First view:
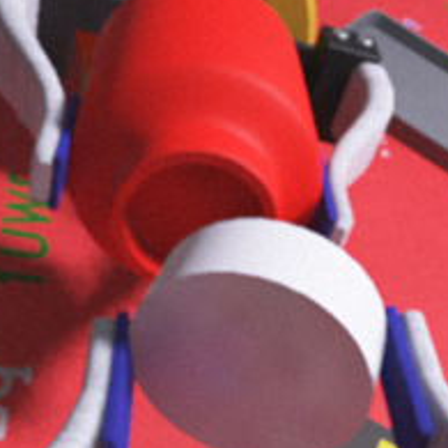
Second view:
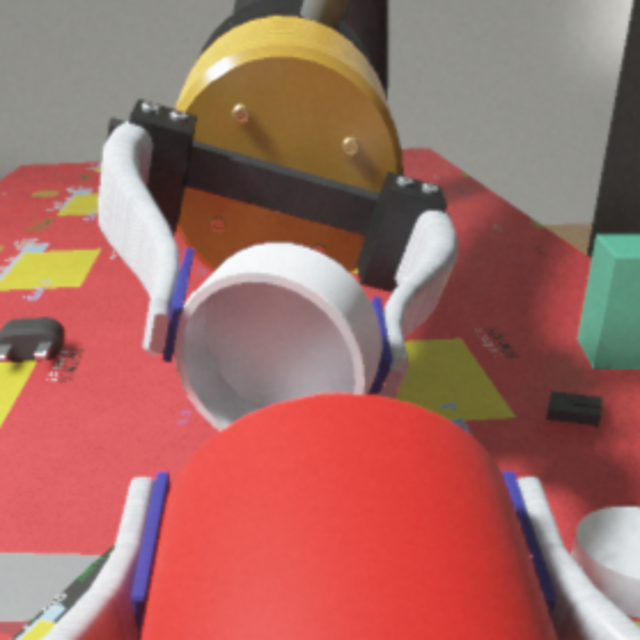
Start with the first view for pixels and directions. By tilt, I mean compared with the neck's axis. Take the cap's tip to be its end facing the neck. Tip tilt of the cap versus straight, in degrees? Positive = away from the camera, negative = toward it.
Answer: +1.7°
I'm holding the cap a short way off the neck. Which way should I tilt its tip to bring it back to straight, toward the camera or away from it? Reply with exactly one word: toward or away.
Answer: toward
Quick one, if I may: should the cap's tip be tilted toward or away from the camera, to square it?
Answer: Toward
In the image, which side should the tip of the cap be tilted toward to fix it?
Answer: Left
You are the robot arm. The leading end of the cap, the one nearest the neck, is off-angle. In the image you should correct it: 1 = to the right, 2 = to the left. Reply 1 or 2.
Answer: 2
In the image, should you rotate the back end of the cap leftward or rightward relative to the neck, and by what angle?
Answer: Rightward, 17.6°
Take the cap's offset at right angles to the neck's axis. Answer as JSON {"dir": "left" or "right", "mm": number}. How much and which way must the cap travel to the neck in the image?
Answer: {"dir": "left", "mm": 13.2}
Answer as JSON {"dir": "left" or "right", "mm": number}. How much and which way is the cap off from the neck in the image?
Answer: {"dir": "right", "mm": 13.2}
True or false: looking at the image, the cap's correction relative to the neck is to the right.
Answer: False
